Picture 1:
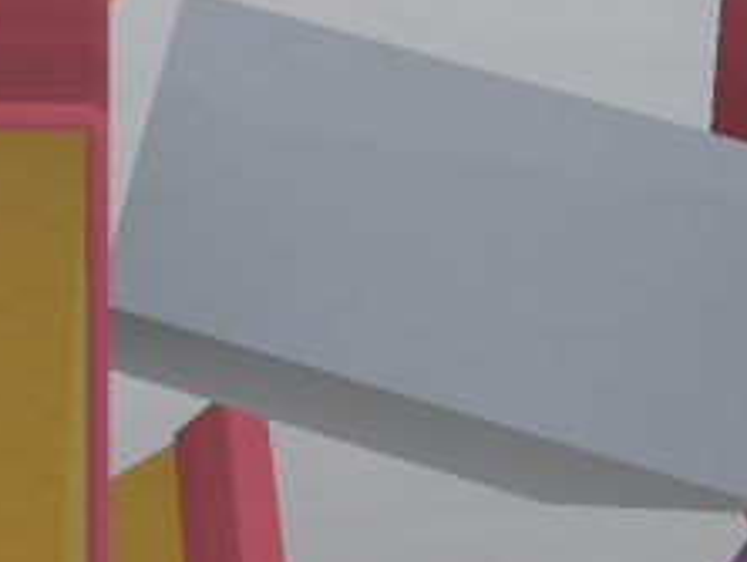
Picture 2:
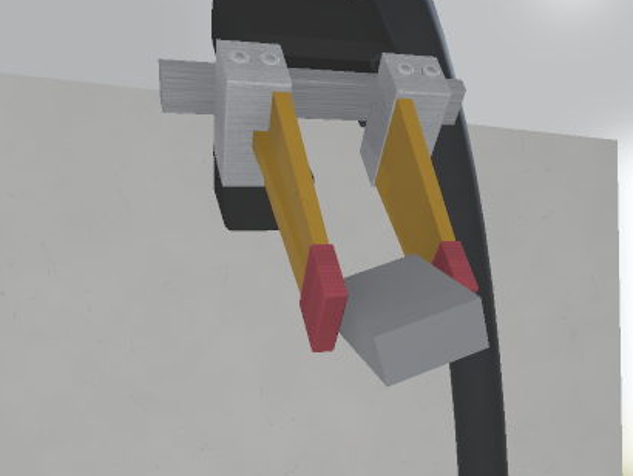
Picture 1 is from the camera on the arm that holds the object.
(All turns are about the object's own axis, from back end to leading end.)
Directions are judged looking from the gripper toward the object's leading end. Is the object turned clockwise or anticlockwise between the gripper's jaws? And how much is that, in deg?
clockwise, 16°

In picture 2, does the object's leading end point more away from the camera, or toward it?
toward

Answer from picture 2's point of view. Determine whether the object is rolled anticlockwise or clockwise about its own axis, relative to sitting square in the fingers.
anticlockwise
